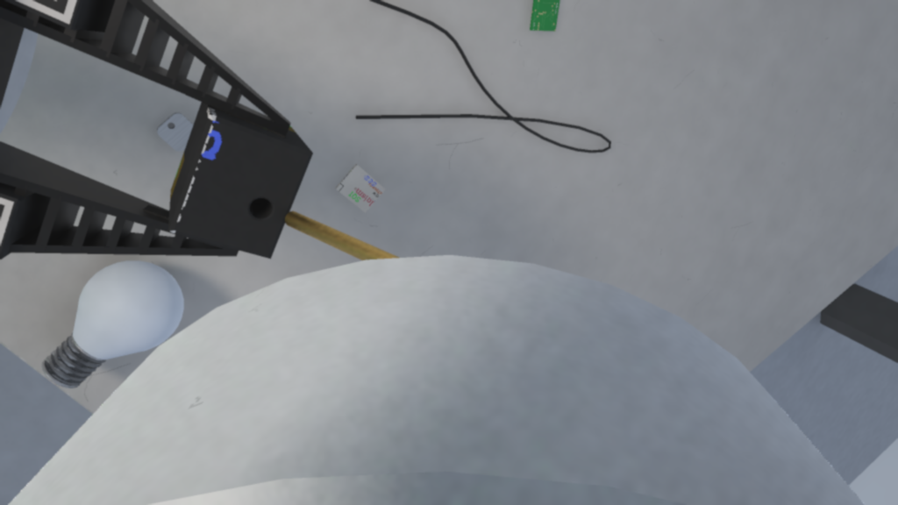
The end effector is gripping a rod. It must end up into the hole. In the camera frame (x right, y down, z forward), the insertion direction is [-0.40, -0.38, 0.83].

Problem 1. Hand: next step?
Swing the rod's tail end 26° to the left and 11° toward the viewer, pivoting on its tip. Shift the rod 0.64 cm to the left and 0.53 cm toward the viewer. Then guide it straight in.
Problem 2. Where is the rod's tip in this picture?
(291,218)
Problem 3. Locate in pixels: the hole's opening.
(261,209)
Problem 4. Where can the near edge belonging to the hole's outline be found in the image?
(257,199)
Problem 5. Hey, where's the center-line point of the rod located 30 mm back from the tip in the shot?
(366,252)
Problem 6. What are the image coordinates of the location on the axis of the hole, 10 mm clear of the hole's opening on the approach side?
(265,221)
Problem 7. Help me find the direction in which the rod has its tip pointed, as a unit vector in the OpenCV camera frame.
[-0.77, -0.31, 0.55]
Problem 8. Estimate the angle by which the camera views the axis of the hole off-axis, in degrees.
19°
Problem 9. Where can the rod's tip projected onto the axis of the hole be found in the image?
(261,210)
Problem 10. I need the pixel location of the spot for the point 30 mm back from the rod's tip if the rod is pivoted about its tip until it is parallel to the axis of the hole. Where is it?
(312,261)
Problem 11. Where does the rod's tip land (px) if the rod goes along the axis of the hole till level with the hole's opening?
(290,217)
